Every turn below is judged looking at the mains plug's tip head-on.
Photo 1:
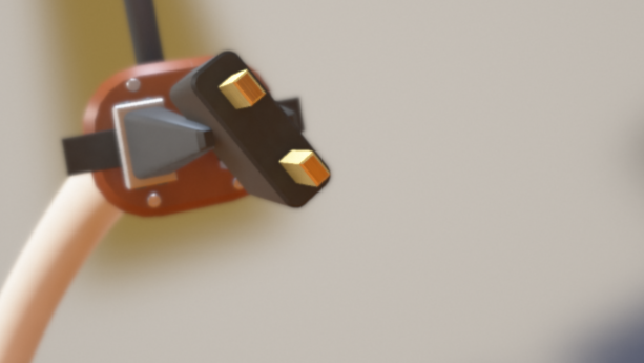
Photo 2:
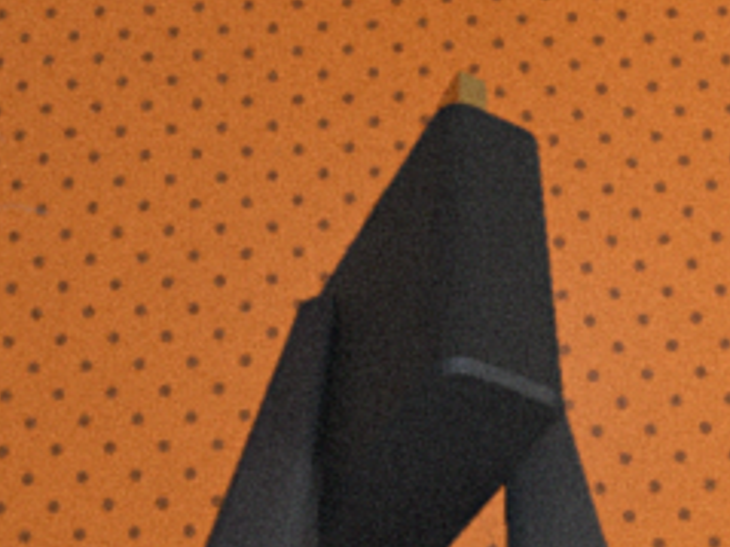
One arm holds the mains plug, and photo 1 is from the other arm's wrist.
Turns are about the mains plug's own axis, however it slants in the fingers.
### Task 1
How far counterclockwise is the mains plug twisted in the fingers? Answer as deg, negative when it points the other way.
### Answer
30
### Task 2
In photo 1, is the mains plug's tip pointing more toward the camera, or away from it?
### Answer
toward
